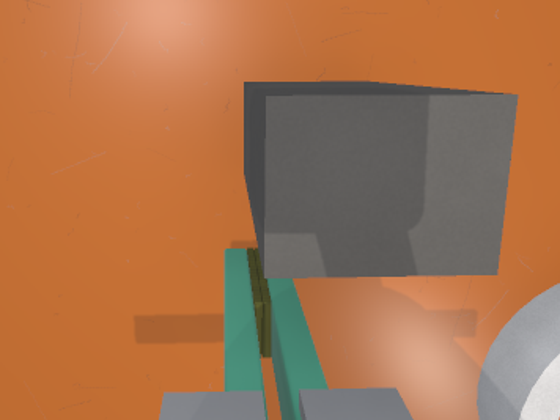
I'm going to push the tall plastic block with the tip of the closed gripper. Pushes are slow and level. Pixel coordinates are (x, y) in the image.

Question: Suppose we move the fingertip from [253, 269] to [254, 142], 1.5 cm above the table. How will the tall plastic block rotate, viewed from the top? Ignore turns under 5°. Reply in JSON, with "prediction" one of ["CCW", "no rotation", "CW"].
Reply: {"prediction": "CW"}
